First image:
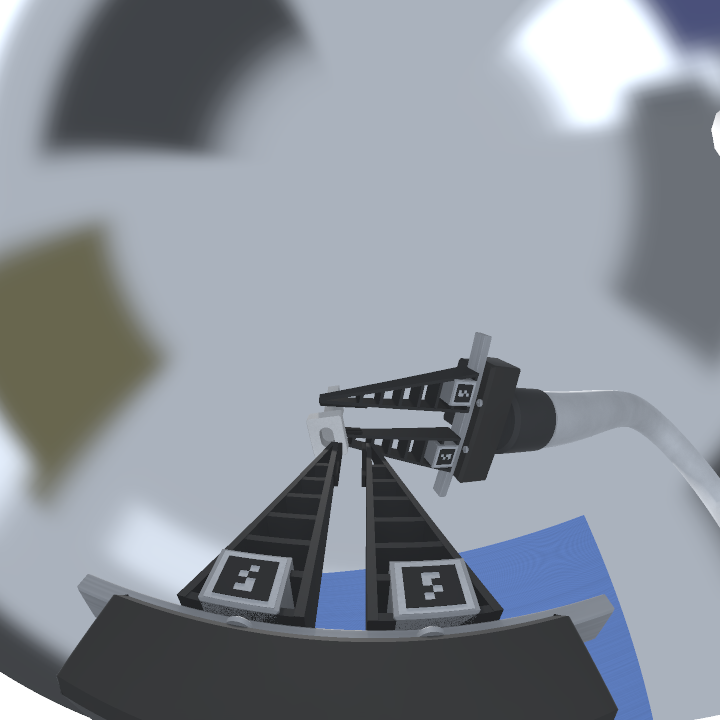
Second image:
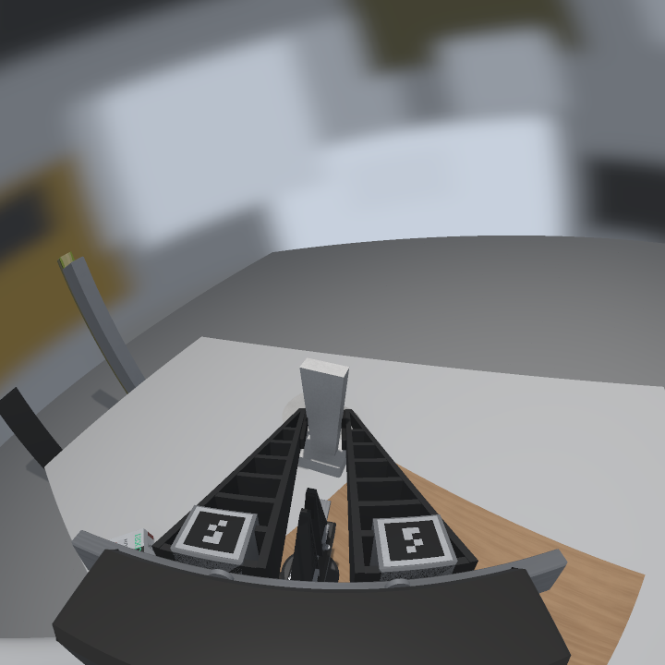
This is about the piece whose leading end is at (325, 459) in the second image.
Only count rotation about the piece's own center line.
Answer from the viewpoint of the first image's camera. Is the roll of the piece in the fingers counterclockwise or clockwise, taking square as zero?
counterclockwise
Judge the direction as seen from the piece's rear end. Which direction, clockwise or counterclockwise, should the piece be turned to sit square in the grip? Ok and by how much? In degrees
counterclockwise, 19°
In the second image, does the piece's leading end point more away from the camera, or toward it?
away
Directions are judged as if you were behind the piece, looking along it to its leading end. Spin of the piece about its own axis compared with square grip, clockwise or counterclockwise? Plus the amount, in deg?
clockwise, 19°
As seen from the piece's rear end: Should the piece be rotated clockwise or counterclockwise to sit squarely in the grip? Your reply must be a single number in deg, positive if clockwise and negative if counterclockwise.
-19
